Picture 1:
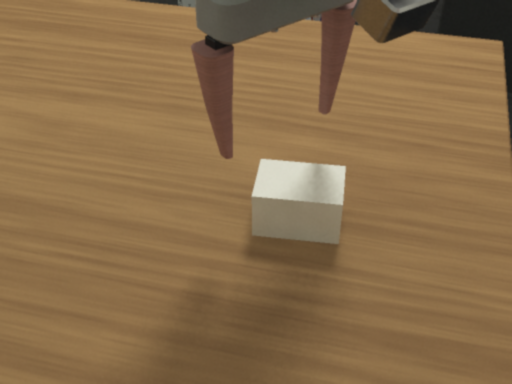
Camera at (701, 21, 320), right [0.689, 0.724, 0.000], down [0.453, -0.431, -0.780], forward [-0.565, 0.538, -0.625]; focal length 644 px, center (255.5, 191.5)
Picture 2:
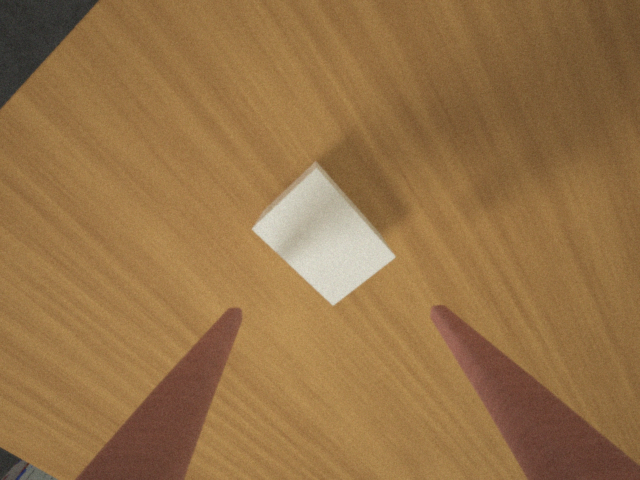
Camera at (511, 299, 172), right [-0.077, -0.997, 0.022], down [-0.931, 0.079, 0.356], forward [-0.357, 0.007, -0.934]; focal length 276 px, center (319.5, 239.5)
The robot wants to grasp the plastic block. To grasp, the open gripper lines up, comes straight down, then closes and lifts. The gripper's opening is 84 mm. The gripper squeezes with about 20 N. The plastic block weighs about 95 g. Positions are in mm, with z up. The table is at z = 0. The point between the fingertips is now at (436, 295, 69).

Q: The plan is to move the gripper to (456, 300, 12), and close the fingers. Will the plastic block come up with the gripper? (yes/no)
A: yes

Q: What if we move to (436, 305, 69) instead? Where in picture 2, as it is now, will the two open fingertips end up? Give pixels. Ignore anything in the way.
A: (217, 316) and (406, 313)

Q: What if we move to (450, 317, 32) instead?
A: (212, 256) and (365, 254)

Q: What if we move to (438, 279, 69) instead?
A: (275, 308) and (464, 306)
